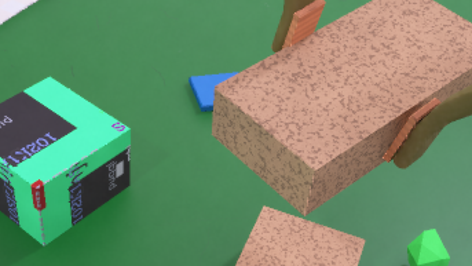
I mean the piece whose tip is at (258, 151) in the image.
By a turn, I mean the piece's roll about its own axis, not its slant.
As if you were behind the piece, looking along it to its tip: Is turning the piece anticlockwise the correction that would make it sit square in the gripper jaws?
Yes
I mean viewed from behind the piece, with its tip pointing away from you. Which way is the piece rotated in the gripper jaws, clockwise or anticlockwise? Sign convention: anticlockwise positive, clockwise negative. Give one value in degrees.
-11
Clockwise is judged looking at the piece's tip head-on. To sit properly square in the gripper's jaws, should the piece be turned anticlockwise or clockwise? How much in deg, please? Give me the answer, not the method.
11° clockwise
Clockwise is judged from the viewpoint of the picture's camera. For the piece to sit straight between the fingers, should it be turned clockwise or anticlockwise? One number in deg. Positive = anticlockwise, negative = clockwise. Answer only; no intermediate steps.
-11
